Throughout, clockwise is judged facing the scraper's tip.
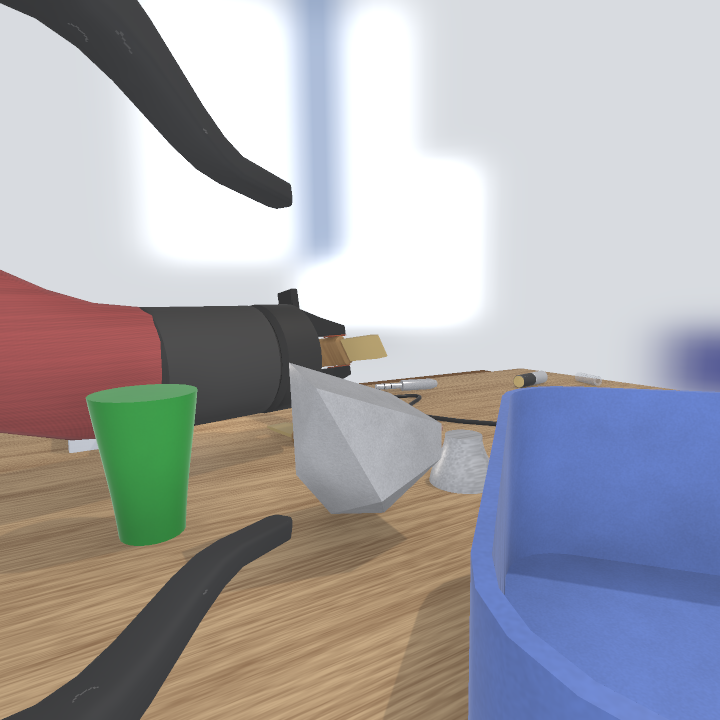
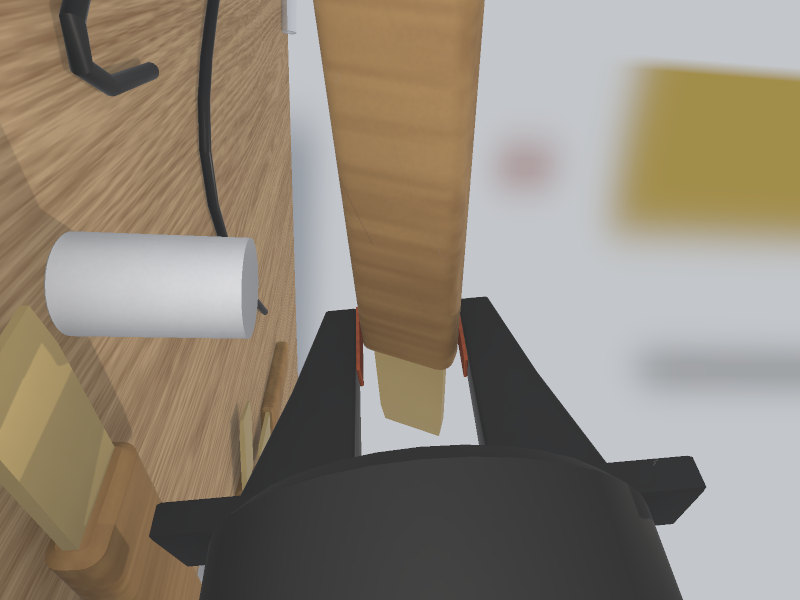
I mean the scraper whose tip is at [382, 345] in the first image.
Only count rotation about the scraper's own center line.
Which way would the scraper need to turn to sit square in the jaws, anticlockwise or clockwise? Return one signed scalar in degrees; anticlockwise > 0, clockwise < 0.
-25

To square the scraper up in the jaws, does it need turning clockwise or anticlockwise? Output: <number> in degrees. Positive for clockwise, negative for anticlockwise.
25

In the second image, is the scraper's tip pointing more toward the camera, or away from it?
Away
